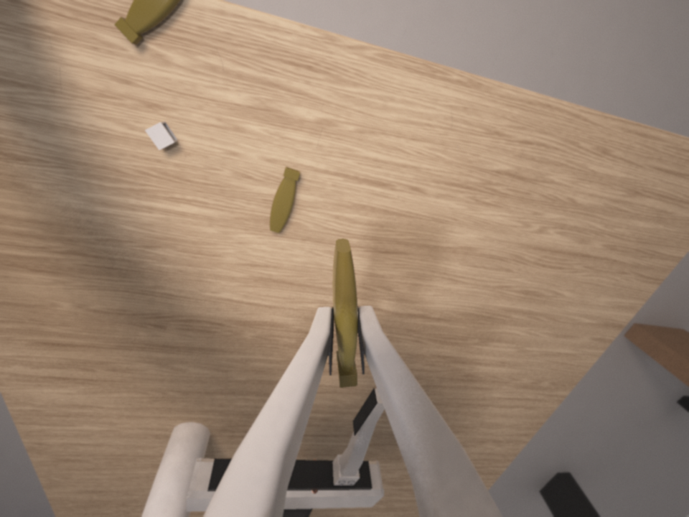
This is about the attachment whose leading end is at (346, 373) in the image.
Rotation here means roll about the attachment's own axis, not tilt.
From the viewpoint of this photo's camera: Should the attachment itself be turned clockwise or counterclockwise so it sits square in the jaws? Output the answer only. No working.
clockwise
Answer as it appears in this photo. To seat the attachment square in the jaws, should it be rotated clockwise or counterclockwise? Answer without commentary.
clockwise
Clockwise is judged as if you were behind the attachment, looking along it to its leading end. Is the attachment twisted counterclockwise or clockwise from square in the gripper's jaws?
counterclockwise
